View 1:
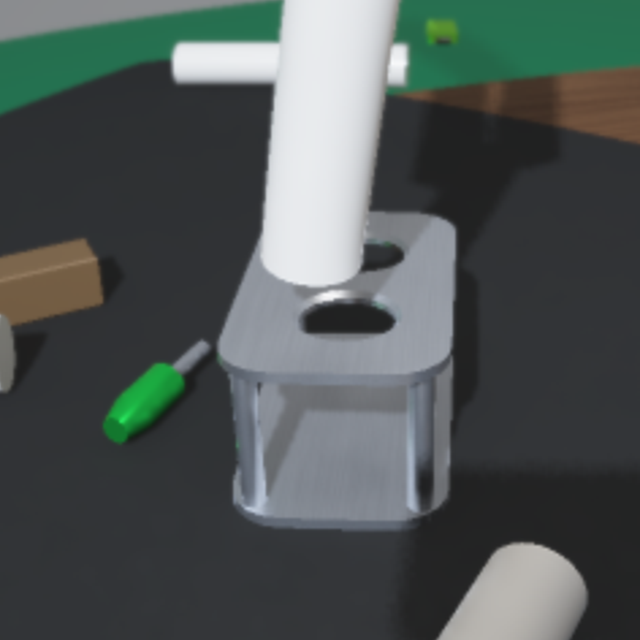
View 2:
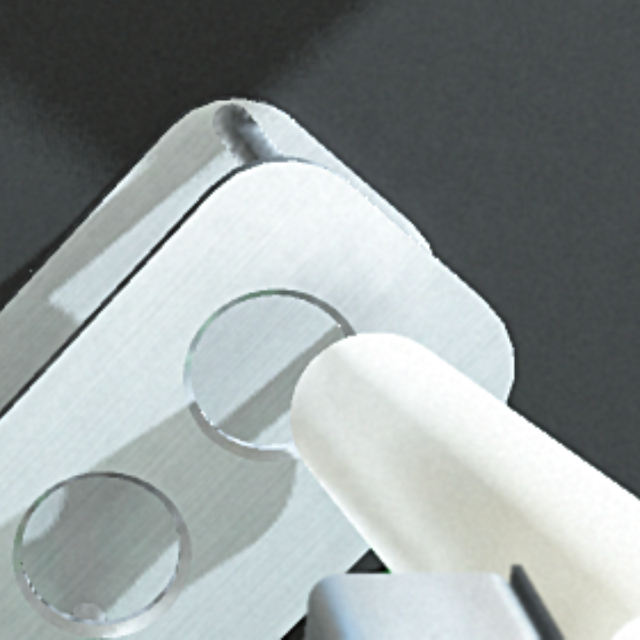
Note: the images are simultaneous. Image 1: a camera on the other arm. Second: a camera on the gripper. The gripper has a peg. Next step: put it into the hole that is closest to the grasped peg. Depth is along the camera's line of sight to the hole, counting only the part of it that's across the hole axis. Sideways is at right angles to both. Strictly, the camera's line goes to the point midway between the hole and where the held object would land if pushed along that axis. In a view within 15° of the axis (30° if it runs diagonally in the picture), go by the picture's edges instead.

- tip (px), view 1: [311, 258]
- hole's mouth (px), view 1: [347, 314]
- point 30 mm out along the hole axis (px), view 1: [343, 172]
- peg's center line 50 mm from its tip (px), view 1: [340, 7]
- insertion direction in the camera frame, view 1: [-0.04, 0.83, 0.56]
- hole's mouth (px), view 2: [274, 376]
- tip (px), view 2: [375, 417]
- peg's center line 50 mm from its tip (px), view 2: [497, 531]
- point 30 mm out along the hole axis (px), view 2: [330, 476]
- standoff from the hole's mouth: 15.0 mm
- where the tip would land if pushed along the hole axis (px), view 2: [345, 371]
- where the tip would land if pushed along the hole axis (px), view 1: [314, 328]

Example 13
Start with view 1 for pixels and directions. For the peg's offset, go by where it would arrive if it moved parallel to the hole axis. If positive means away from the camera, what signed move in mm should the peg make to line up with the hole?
+5.2 mm

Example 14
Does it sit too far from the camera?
No.

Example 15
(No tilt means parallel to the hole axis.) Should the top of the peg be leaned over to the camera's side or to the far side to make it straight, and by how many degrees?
To the far side, 7 degrees.

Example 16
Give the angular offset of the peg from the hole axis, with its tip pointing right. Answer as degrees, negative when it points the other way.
-7

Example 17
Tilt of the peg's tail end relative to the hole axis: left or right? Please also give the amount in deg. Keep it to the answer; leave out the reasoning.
right, 7 degrees

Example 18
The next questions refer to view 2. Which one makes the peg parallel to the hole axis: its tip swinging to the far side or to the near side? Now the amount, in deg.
near side, 9 degrees

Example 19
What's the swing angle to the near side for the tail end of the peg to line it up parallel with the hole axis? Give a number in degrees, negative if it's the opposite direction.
-9
